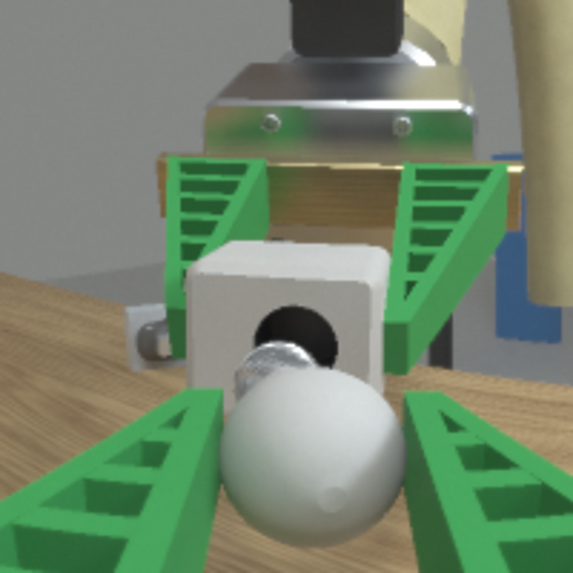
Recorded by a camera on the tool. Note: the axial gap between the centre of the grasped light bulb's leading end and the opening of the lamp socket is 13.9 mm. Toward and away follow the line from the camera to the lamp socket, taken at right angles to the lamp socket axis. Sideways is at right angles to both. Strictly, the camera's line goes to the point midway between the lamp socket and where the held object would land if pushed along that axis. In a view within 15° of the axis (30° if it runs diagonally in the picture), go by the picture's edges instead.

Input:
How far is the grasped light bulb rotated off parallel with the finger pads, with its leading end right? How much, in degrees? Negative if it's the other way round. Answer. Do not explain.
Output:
-11

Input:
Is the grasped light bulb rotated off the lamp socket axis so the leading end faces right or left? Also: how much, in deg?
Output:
Left, 18 deg

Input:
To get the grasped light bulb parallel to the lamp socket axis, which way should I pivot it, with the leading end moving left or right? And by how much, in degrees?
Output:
Right, 18 deg

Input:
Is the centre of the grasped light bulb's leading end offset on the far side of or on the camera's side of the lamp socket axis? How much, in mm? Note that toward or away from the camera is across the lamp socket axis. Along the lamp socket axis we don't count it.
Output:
Far side, 1.8 mm

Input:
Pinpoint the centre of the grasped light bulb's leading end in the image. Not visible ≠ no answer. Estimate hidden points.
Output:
(276, 381)

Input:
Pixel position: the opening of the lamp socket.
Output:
(295, 346)

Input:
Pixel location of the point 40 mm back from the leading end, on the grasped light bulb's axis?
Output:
(332, 499)

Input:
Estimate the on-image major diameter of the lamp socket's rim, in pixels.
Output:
86 px

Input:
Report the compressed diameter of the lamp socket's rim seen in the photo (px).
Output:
79 px

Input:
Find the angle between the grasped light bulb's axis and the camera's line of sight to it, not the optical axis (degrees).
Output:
21 deg

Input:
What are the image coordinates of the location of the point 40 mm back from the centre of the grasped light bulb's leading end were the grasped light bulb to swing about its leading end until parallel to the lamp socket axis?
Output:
(203, 495)

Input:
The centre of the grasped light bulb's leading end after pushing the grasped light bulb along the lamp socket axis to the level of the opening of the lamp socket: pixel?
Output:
(292, 356)
